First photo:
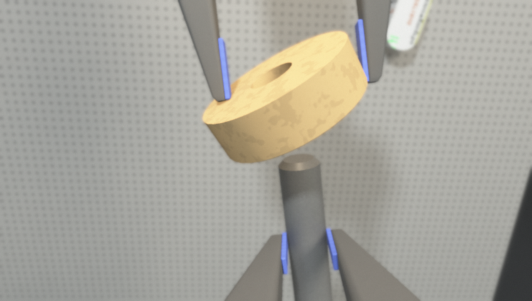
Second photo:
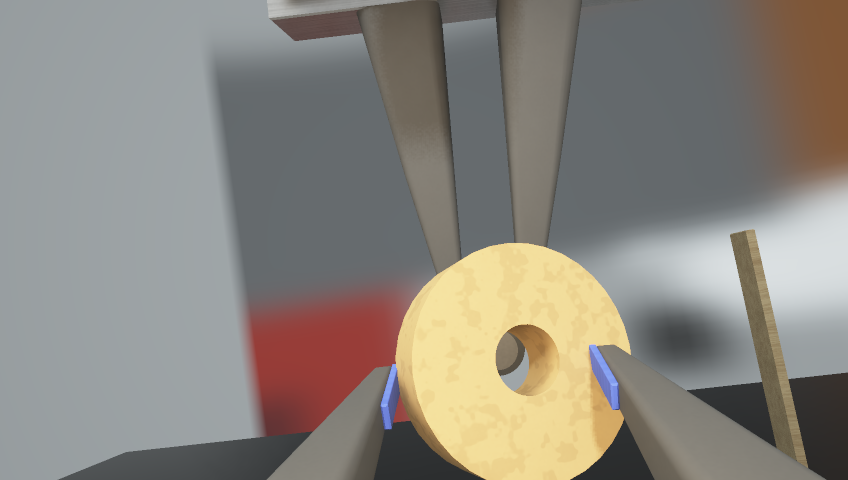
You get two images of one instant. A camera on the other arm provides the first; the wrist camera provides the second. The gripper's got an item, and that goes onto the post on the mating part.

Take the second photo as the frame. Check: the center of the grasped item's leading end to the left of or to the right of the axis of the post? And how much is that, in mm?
0.1 mm right

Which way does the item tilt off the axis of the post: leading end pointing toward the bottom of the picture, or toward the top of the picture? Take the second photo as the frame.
down

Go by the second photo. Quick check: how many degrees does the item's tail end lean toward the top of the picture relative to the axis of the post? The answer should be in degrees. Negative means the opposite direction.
13

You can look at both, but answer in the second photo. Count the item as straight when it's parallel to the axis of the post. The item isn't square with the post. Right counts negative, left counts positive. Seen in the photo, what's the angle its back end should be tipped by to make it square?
21°
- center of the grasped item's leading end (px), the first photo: (293, 113)
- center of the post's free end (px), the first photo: (298, 158)
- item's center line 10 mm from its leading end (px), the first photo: (277, 86)
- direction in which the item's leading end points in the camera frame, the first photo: [0.50, 0.78, 0.39]
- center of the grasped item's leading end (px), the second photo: (500, 362)
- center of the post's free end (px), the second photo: (497, 350)
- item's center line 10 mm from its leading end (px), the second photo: (519, 360)
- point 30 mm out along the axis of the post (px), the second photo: (502, 377)
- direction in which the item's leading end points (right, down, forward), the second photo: [-0.27, 0.24, 0.93]
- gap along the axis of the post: 14.5 mm
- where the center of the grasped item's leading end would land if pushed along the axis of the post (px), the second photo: (498, 350)
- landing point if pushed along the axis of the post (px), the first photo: (298, 158)
